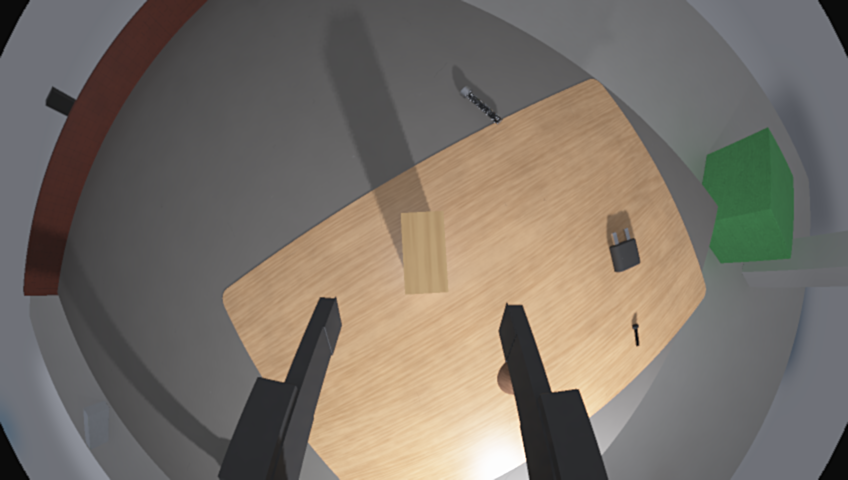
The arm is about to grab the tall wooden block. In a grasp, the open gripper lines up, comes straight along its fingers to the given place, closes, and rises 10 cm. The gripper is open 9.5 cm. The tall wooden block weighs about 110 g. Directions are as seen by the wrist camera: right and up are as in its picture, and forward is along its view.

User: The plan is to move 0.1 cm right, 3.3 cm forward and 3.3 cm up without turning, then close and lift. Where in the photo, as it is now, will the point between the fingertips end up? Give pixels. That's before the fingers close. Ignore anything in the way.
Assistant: (421, 256)

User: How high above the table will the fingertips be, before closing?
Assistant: 11.5 cm

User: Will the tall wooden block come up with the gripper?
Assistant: No
